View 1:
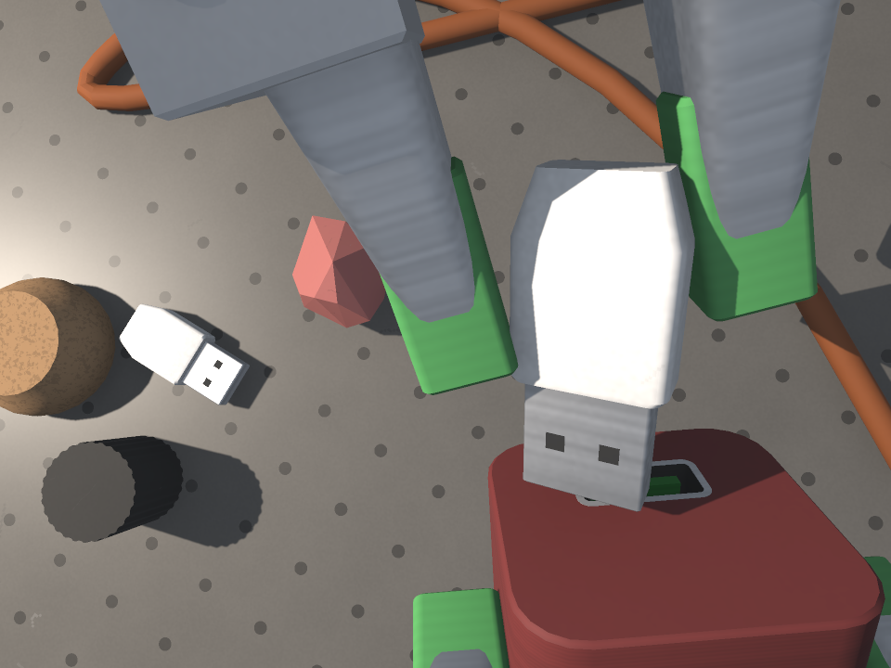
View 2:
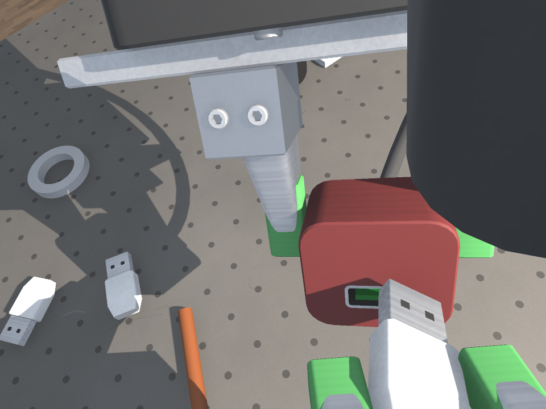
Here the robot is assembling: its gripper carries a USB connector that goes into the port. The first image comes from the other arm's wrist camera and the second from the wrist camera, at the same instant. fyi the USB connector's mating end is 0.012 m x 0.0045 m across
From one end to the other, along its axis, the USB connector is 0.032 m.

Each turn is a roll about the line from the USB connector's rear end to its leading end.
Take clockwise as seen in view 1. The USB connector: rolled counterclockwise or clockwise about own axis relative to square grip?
Clockwise
